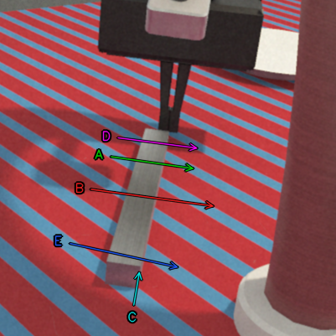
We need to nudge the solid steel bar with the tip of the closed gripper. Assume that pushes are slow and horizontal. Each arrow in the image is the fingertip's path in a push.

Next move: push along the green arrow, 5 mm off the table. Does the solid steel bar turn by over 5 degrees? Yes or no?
Yes
